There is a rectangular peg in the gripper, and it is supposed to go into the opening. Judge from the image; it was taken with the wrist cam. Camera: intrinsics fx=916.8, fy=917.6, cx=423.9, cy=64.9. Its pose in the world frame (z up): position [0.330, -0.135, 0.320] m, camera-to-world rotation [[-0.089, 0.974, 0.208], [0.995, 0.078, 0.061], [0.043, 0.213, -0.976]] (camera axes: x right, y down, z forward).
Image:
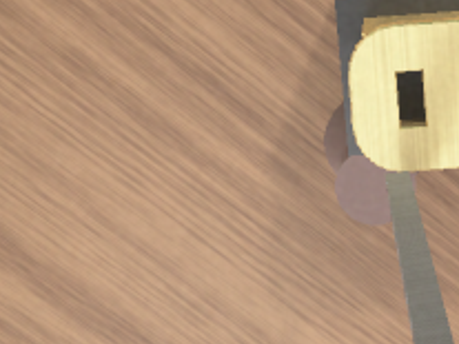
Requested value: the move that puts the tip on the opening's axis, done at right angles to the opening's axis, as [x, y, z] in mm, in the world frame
[-19.4, 0.8, 0.0]
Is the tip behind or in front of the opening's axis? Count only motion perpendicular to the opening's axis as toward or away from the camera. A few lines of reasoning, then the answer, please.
Tip at [400, 198], opening at [411, 99]
Gap along the axis ≈ 7.0 mm
Pushed straight in, it lands at [400, 186]
Its miss has a component of 86.1 px away from the viewer
Scale that way ≈ 4.53 px/mm
Offset = 86.1 / 4.53 = 19.0 mm
Final answer: Behind
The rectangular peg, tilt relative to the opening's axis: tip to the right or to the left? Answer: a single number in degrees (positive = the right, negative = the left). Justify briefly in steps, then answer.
Tip at [400, 198]
50 mm back along its center line: [425, 314]
If it were straight, that would be at [406, 314]
The difference has a component of 19.3 px to the right
At about 6.53 px/mm, that's 19.3 / 6.53 = 3.0 mm
Its back end leans asin(3.0 / 50) = 3° that way, so its tip points to the left
Final answer: -3
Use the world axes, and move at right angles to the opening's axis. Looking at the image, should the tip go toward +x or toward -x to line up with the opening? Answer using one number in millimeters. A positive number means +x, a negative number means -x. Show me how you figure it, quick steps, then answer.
Move to the right ≈ 3.8 mm, along [-0.16, 0.99, 0.00]
Move away from the viewer ≈ -19.0 mm, along [0.99, 0.16, 0.00]
x: 3.8 × -0.16 + -19.0 × 0.99 = -19.4 mm
Final answer: -19.4
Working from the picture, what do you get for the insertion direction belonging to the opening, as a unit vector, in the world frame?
[0.00, 0.00, -1.00]
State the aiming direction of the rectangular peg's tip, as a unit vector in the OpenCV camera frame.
[-0.10, -0.21, 0.97]
